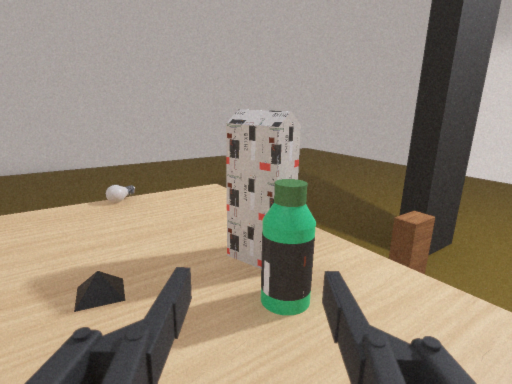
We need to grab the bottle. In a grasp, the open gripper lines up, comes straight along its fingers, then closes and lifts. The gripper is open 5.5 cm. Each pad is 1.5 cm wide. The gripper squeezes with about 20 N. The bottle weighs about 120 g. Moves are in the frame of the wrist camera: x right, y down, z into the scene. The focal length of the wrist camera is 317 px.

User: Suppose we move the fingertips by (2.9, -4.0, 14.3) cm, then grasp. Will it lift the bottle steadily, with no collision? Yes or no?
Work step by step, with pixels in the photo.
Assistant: Open fingertips: (258, 189) and (321, 190)
Their height above the table: 10.9 cm
Way in: clear.
The fingers overlap it by 1.4 cm from their tips.
Width at the pads: 2.7 cm
Once gripped, the pads press on it head-on.
Weight: about 120 g
Center of mass: (287, 252)
The pads can hold that.
Answer: Yes

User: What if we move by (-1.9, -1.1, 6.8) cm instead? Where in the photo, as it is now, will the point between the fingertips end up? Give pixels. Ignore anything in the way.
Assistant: (225, 235)

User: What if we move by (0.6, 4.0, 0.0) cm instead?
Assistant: (272, 380)

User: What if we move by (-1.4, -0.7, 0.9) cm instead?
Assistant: (224, 263)

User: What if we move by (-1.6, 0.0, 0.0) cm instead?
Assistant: (218, 284)
